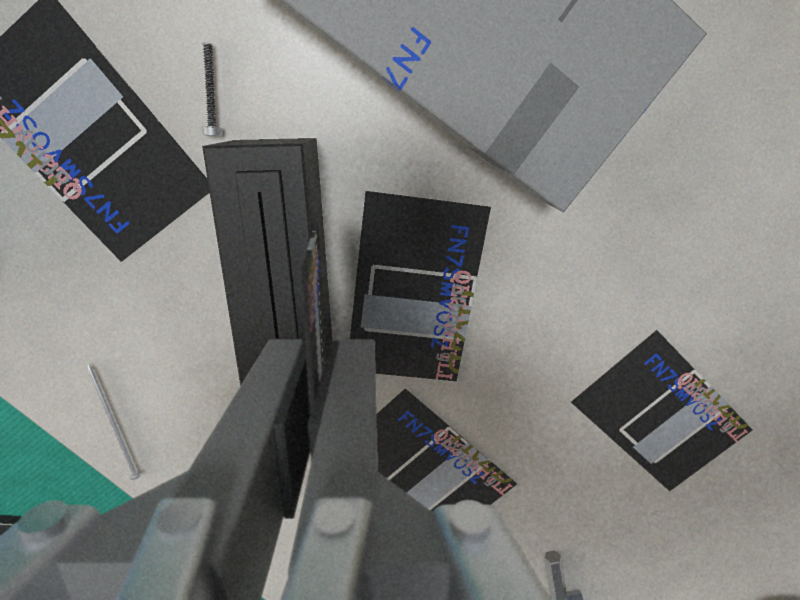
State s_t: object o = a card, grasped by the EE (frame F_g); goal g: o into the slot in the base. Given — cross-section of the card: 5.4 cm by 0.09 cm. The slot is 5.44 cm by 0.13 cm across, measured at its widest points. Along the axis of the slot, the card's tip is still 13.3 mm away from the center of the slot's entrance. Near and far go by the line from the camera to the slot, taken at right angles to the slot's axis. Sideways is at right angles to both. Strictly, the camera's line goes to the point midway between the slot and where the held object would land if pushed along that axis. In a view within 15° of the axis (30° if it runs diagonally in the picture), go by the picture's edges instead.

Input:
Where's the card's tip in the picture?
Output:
[321, 302]

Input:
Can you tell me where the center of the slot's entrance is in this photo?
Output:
[268, 270]

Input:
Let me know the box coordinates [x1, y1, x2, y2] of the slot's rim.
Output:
[257, 195, 279, 337]

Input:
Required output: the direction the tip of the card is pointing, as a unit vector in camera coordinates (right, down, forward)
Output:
[-0.14, -0.24, 0.96]

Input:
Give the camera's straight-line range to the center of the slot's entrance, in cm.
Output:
17.9 cm

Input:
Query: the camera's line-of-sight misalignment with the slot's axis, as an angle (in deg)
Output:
21

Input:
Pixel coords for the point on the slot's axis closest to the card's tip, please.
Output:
[260, 282]

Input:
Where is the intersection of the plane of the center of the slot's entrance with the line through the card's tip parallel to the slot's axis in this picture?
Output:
[325, 289]

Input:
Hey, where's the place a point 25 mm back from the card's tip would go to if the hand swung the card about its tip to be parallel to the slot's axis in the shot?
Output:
[311, 334]

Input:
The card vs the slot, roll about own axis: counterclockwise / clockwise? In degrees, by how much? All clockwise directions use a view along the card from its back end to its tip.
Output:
1° clockwise

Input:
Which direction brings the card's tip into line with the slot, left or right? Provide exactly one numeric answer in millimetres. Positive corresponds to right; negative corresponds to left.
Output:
-20.5

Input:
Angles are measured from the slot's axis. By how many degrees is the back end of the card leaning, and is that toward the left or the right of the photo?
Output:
2°, toward the right.

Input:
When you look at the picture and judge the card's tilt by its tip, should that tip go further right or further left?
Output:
The tip should go further right.

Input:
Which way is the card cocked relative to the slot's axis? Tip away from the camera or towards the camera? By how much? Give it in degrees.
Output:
9° away

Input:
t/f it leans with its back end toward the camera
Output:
true

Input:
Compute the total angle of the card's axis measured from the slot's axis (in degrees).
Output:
9
